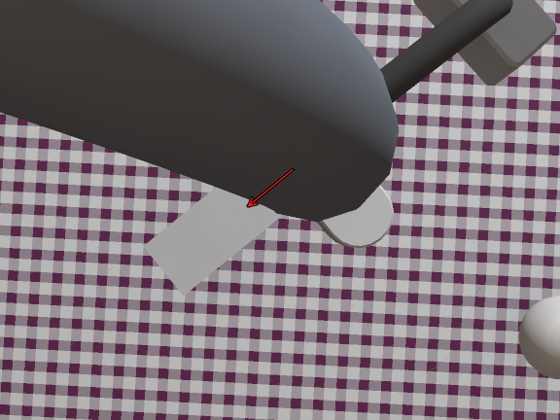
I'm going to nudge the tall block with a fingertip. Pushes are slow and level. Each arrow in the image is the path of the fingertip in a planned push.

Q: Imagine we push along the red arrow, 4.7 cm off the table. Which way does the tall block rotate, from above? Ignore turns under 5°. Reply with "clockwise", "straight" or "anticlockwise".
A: straight
